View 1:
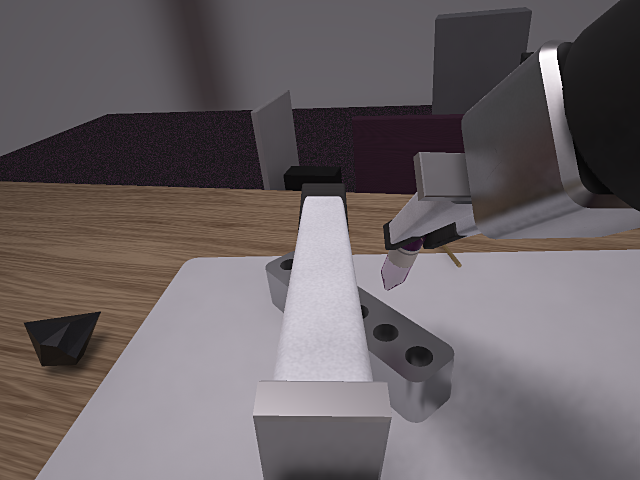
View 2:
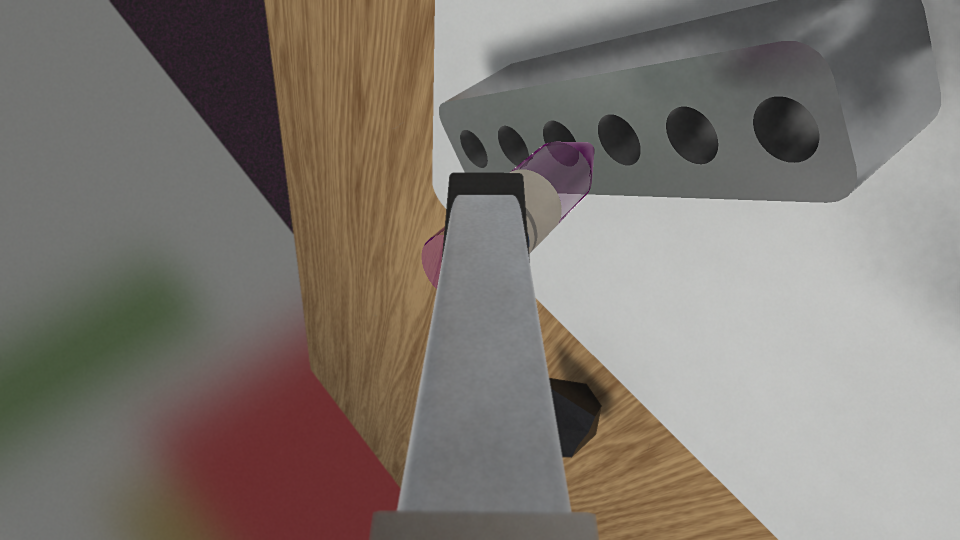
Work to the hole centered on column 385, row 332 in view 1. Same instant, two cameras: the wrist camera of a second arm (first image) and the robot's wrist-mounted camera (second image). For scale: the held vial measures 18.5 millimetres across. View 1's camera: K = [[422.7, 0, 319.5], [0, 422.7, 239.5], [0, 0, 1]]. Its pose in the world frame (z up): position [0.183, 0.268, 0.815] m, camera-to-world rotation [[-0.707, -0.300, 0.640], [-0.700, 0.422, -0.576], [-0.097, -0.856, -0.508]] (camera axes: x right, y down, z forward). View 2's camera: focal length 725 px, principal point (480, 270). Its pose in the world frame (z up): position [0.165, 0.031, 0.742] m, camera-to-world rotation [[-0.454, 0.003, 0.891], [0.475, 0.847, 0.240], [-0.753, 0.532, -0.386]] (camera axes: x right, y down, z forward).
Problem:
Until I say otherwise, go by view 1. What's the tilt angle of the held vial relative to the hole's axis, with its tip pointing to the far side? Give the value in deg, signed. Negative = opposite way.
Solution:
14
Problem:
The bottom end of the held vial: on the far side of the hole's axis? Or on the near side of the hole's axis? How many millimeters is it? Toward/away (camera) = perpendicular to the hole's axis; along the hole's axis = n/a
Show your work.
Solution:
View 1: tip at (387, 288), hole at (385, 332)
View 2: tip at (587, 149), hole at (691, 135)
Let g be the gap along the axis, d the offset away from view 1's camera, and s the offset to the right in view 1
s ≈ 1.9 mm
In view 1 it looks 32.5 mm out along the axis: 0.73 g + 0.69 d = 32.5
In view 2 it looks -14.5 mm across the axis (down is positive): -0.93 d - 0.37 s = -14.5
Solving: g = 30.5 mm, d = 14.8 mm
Final answer: 14.8 mm to the far side
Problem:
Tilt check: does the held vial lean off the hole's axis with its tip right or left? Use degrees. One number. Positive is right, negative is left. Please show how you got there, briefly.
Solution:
Tip at (387, 288)
30 mm back along its center line: (398, 262)
If it were straight, that would be at (386, 254)
The difference has a component of 12.1 px right
At about 1.44 px/mm, that's 12.1 / 1.44 = 8.4 mm
Its tail end leans asin(8.4 / 30) = 16° that way, so its tip points left
Final answer: -16
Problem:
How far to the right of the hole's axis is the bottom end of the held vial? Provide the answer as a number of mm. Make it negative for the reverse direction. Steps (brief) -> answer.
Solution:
Tip at (387, 288), hole at (385, 332)
Gap along the axis ≈ 30.7 mm
Pushed straight in, it lands at (387, 319)
Its miss has a component of 2.5 px right
Scale that way ≈ 1.32 px/mm
Offset = 2.5 / 1.32 = 1.9 mm
Final answer: 1.9
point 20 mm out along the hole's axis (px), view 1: (385, 312)
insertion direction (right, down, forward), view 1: [0.10, 0.86, 0.51]
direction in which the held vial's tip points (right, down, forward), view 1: [-0.16, 0.68, 0.71]
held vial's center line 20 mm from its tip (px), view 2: (555, 178)
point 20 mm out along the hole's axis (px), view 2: (647, 167)
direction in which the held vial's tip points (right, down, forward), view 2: [0.53, -0.51, 0.68]
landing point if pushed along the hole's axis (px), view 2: (656, 102)
